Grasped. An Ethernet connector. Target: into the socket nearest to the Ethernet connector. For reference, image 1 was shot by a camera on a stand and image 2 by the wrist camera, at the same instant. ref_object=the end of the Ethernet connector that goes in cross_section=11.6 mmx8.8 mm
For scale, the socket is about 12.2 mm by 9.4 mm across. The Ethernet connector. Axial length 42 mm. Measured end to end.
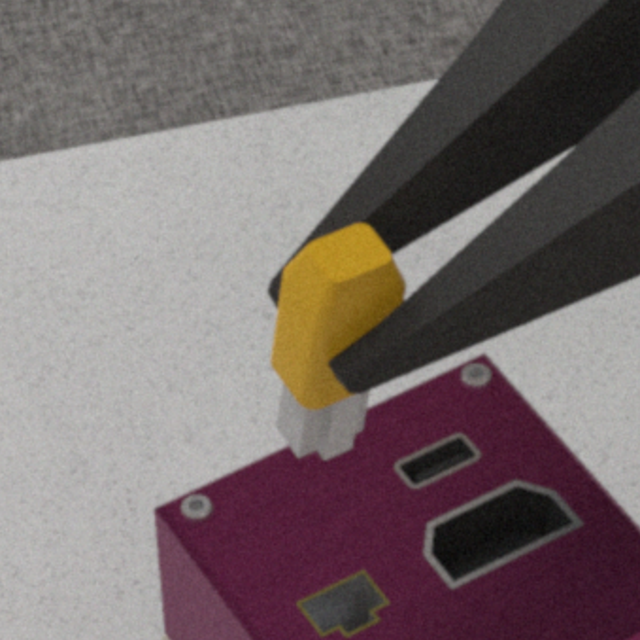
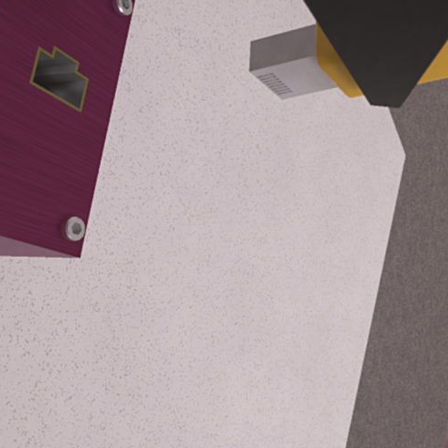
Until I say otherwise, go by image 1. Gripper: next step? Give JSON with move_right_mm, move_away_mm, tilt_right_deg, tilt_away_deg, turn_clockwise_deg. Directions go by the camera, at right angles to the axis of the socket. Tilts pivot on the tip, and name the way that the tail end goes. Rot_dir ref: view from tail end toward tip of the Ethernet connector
{"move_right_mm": 3.3, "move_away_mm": 3.0, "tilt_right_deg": -7, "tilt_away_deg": 4, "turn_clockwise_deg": 0}

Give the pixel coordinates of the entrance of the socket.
(343, 603)

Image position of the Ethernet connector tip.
(319, 430)

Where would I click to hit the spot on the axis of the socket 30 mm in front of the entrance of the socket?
(341, 486)

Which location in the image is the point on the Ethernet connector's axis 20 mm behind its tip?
(333, 348)

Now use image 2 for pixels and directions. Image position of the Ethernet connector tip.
(265, 71)

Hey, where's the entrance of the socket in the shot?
(60, 80)

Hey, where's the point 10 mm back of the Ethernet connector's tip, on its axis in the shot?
(310, 60)

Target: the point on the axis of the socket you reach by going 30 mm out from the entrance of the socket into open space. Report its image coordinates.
(178, 70)

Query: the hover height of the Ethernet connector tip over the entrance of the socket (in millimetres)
47.2

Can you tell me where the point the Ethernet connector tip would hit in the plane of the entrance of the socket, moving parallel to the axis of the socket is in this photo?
(77, 86)

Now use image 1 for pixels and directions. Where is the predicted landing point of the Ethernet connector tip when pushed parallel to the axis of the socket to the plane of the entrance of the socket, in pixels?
(323, 617)
